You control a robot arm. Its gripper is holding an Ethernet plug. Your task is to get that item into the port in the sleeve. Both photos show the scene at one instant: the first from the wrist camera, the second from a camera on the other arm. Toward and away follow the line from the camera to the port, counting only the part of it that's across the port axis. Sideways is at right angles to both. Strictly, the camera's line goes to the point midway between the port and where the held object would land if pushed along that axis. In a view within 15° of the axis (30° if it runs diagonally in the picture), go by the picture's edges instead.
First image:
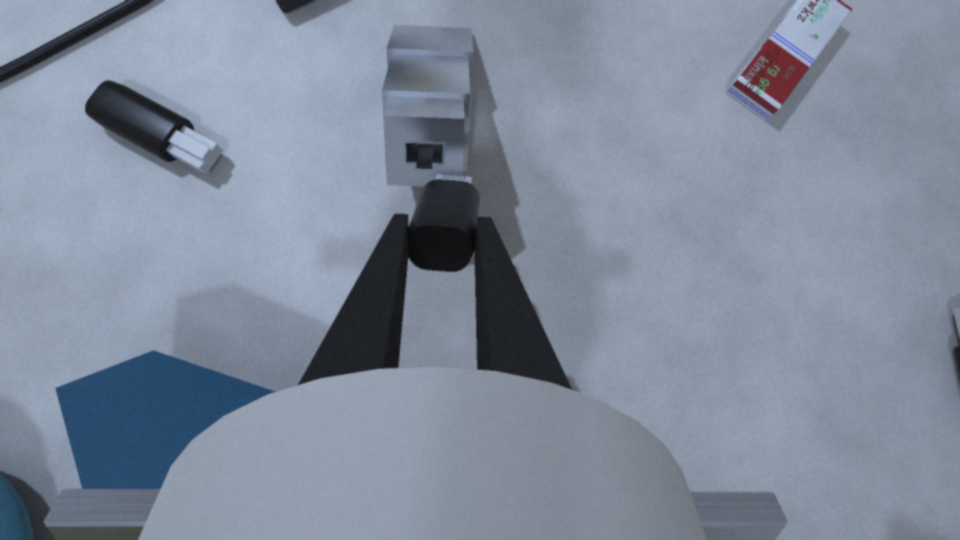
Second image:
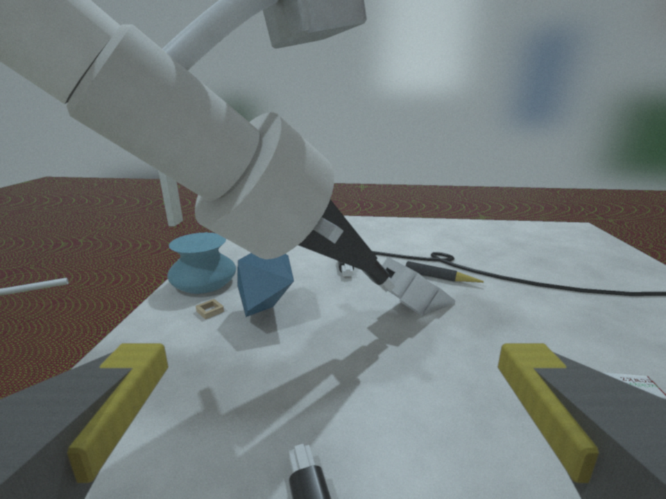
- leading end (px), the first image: [453, 184]
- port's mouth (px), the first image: [424, 153]
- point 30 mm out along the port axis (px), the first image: [419, 201]
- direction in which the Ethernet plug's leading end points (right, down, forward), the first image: [0.03, -0.46, 0.89]
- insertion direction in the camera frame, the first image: [-0.04, -0.61, 0.79]
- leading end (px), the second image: [388, 286]
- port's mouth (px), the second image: [389, 272]
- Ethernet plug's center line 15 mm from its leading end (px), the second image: [380, 277]
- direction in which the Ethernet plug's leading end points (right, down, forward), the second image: [0.58, 0.60, 0.55]
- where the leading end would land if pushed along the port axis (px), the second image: [389, 287]
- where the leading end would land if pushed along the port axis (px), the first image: [453, 183]

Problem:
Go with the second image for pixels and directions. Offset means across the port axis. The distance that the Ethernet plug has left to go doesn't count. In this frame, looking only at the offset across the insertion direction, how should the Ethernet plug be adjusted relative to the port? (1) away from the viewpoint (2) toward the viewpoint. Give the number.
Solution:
1

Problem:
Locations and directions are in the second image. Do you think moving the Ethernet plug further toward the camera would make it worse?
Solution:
Yes

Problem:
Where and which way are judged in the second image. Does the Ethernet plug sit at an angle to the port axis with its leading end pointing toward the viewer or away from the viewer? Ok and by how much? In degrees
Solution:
toward, 5°

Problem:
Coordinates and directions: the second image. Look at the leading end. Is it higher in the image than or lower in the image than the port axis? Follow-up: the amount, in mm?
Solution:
lower, 10.2 mm

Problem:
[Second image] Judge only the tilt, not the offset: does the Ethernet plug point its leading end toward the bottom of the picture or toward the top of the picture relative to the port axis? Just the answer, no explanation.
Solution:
down

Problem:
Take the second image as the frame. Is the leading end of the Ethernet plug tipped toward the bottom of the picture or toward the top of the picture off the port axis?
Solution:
down

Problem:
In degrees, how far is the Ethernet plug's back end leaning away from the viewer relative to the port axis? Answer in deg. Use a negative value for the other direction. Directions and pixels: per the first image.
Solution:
-10
